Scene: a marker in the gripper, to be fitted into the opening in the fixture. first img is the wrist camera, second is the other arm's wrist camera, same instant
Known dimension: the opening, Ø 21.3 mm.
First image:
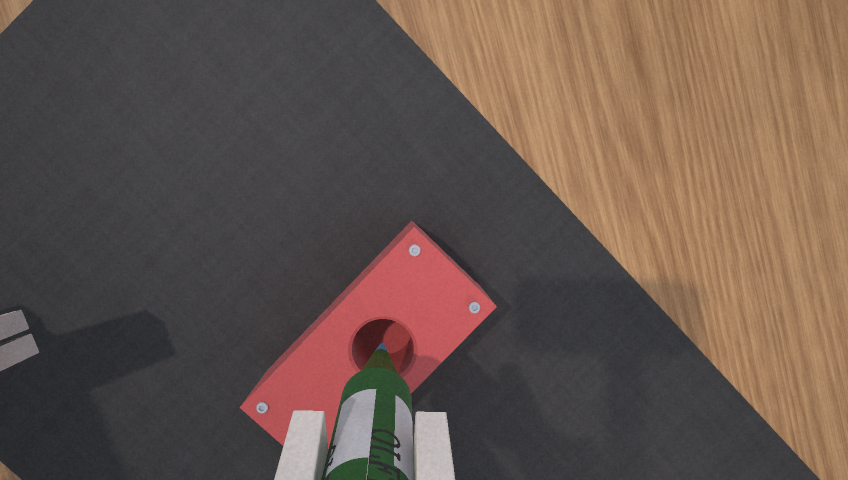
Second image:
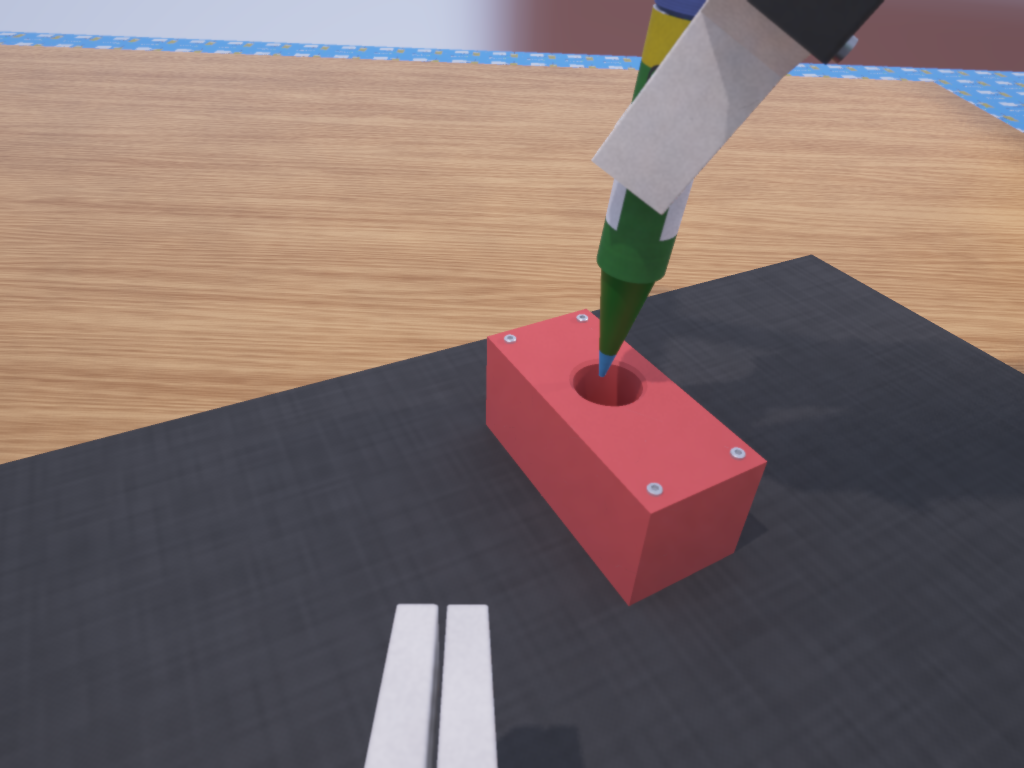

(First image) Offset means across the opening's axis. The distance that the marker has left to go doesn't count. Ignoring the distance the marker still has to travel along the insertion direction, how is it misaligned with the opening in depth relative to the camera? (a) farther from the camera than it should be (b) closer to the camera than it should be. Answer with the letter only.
b

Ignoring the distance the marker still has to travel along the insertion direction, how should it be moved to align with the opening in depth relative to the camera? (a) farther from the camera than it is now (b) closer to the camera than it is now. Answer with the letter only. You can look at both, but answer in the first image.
a

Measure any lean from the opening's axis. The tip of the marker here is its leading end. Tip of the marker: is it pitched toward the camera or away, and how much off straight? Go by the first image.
Toward, 5°

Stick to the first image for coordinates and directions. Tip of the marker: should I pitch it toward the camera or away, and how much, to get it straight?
Away, 5°
